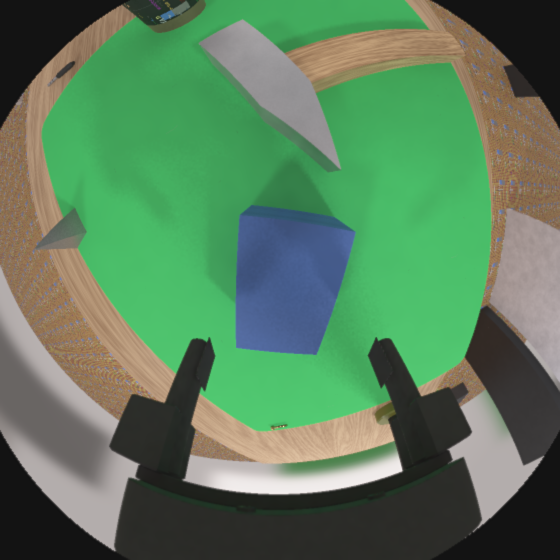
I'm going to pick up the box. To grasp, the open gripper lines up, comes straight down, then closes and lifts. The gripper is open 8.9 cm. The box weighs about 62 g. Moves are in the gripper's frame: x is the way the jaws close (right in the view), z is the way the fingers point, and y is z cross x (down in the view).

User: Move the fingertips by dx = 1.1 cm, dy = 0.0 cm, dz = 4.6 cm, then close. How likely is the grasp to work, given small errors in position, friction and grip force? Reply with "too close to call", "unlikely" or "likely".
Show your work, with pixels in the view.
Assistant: Open fingertips: [243, 301] and [362, 302]
Their height above the table: 2.4 cm
Way in: a finger hits the box at [240, 327].
Answer: unlikely

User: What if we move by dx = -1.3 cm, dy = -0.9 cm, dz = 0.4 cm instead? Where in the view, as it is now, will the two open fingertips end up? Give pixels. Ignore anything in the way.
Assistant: [189, 328] and [352, 332]

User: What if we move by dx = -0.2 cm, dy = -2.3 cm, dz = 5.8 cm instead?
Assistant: [227, 264] and [348, 267]

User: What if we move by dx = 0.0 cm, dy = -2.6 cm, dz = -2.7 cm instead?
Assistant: [182, 351] and [410, 349]

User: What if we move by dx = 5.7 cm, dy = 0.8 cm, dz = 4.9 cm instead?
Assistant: [305, 308] and [404, 306]

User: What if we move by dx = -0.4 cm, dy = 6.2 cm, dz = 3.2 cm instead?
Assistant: [231, 367] and [333, 368]

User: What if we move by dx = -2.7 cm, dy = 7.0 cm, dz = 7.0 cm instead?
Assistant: [217, 341] and [303, 344]

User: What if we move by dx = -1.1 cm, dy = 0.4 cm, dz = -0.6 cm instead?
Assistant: [193, 356] and [355, 359]

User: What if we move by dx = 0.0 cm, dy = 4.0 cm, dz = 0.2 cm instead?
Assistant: [225, 383] and [352, 382]
